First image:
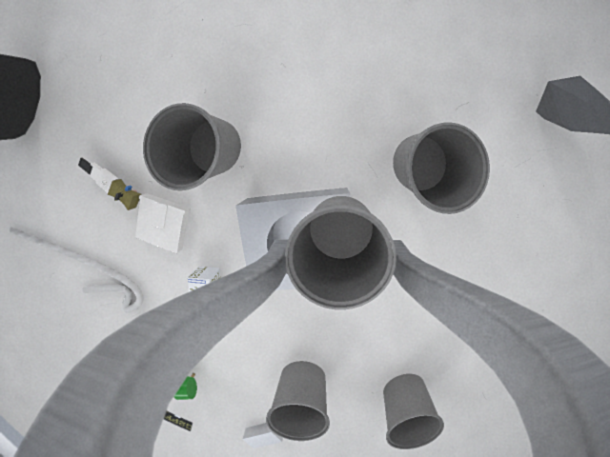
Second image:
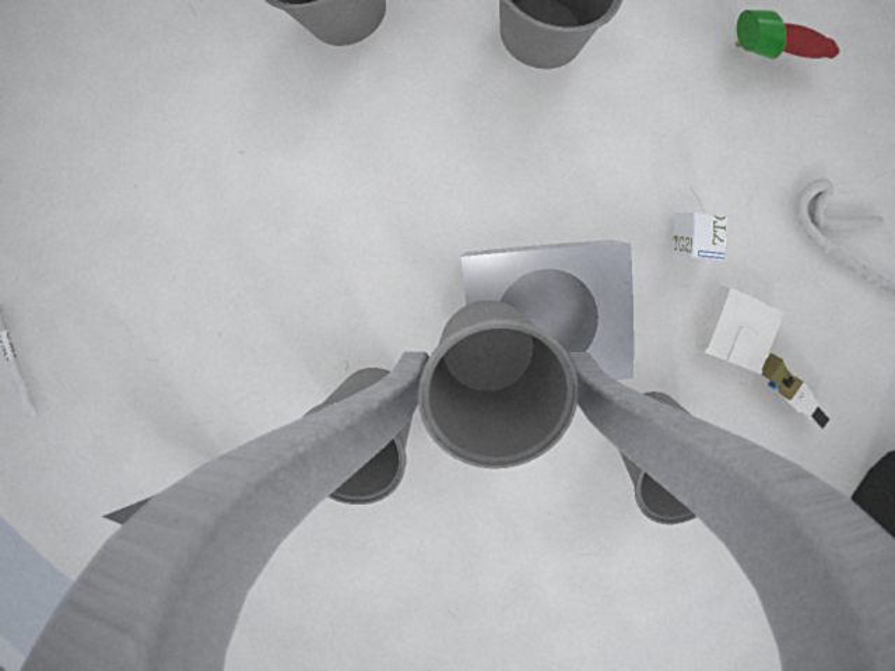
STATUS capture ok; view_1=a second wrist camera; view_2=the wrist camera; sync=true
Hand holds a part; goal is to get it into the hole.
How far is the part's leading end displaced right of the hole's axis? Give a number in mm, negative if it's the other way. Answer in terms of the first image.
+20

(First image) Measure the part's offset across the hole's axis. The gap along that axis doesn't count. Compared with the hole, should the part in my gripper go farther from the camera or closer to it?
It should go farther from the camera.

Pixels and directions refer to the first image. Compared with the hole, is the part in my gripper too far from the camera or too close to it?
It's too close to the camera.

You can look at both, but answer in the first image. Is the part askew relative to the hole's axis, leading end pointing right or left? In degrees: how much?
right, 3°

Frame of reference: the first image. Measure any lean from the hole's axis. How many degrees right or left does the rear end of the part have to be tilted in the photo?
3° right.

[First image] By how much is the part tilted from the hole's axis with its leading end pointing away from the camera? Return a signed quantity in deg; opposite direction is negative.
0
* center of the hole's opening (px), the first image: (300, 245)
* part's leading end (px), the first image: (341, 228)
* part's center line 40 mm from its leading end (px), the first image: (340, 255)
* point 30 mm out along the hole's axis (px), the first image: (294, 267)
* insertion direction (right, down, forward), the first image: [0.07, -0.25, 0.96]
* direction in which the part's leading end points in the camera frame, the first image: [0.12, -0.25, 0.96]
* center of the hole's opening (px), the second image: (547, 320)
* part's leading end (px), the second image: (488, 347)
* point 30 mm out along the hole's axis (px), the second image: (563, 344)
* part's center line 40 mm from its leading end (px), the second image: (497, 390)
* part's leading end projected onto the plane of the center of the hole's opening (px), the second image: (488, 346)
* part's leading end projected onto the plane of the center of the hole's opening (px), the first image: (341, 228)
